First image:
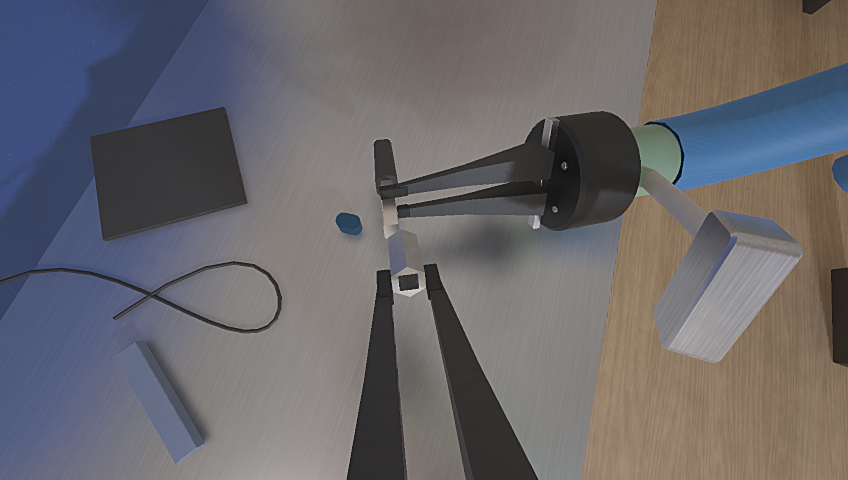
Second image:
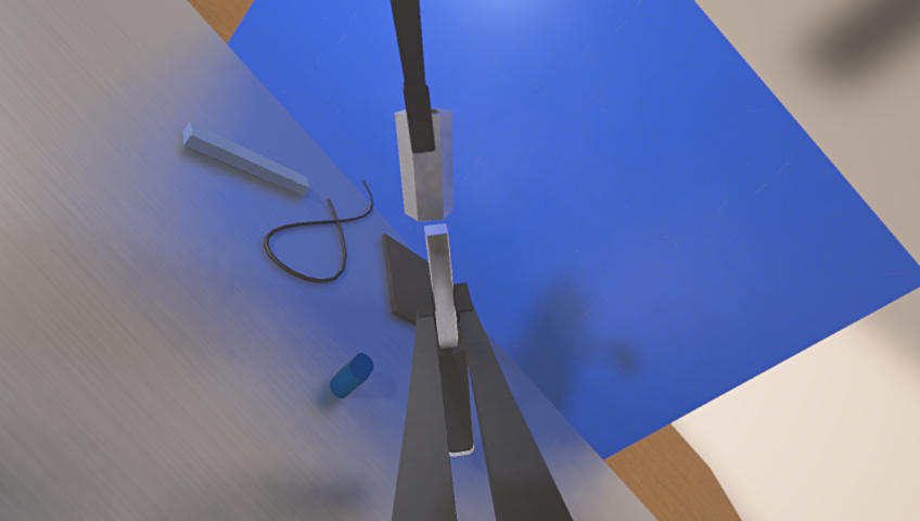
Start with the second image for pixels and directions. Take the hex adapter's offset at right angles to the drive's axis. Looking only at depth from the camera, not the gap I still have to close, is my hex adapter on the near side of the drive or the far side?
It's on the near side.
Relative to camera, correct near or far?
Far
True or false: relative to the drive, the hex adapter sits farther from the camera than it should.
False
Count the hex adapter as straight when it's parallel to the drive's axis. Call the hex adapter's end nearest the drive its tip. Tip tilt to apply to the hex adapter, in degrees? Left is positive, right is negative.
-3°
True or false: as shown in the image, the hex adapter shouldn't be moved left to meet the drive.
True
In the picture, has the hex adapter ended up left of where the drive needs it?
Yes
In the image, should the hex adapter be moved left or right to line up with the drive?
Right
